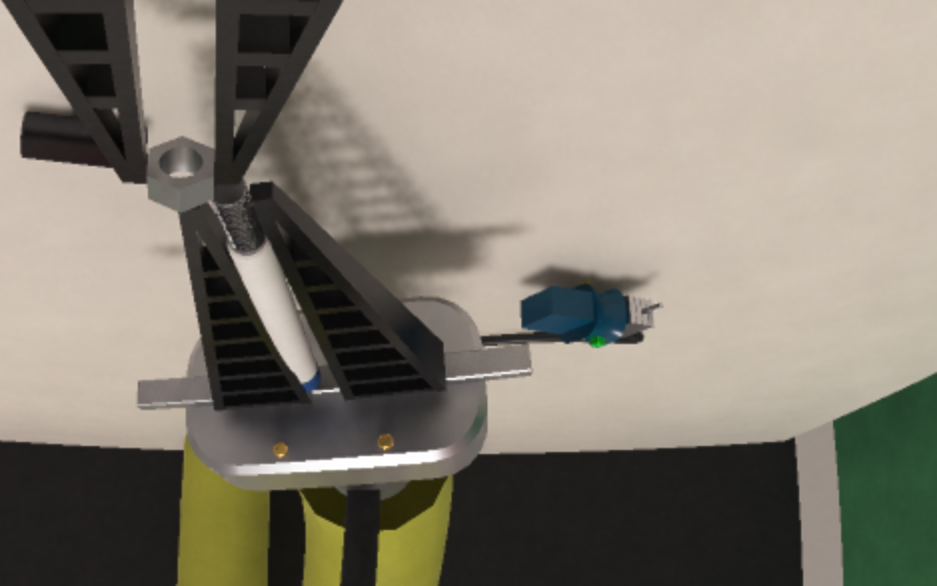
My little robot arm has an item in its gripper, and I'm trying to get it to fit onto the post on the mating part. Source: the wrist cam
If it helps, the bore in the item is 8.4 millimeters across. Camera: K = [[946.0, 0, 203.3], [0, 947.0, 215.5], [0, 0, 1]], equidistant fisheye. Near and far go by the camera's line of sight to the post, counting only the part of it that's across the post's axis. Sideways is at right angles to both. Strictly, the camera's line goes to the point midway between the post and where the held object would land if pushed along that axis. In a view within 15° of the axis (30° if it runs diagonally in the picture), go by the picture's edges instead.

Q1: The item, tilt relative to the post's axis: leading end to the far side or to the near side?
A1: near side

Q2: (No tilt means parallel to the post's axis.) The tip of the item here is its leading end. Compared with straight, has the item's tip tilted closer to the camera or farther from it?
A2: Closer to the camera.

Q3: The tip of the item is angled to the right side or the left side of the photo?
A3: It is angled to the left side.

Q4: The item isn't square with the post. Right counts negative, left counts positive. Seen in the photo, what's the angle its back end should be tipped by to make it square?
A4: 16°

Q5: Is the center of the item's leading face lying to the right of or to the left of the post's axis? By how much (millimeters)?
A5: 8 mm left

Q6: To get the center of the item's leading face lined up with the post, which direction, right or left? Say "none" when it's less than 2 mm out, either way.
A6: right

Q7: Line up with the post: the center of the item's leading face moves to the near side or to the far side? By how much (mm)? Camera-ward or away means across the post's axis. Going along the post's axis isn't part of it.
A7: 3 mm to the near side

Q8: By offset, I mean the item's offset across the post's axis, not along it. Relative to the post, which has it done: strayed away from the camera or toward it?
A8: away
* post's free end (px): (227, 188)
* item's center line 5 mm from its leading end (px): (181, 168)
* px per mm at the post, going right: 5.1
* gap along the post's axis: 2 mm
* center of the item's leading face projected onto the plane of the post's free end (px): (184, 192)
